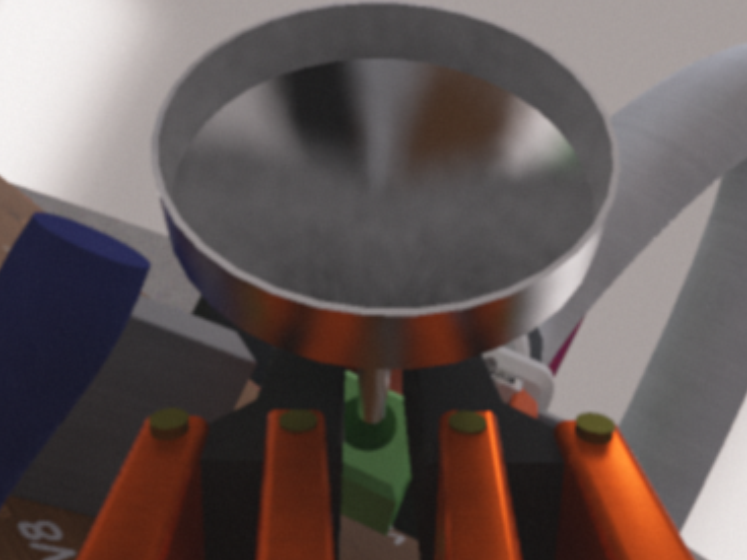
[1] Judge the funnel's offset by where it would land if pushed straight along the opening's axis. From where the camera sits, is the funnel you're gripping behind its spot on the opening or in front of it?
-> In front
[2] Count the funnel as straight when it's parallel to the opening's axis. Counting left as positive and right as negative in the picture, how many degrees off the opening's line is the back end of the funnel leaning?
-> 4°
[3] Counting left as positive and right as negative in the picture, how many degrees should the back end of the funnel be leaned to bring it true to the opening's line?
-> -4°
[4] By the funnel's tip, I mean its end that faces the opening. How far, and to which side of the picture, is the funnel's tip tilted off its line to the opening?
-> 4° to the right
